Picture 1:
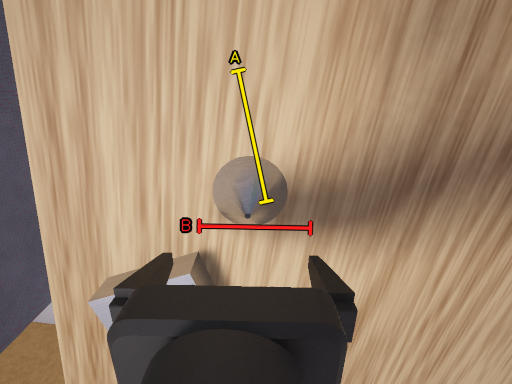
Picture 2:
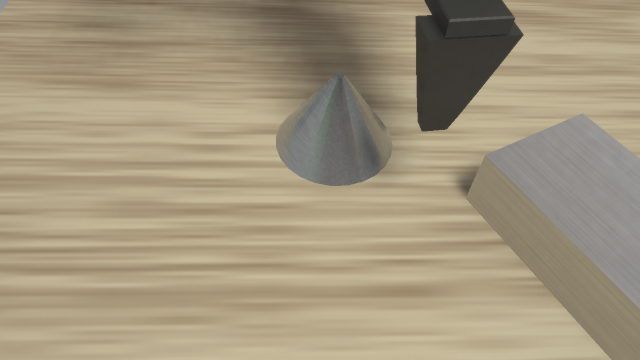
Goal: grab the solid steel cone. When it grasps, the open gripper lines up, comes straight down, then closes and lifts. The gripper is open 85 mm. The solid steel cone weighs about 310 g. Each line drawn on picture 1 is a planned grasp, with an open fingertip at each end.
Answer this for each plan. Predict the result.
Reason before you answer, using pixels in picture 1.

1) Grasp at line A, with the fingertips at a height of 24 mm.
Open fingertips: (238, 70) and (266, 201)
Way in: a finger hits the solid steel cone at (260, 207).
Answer: A finger hits the solid steel cone on the way in.
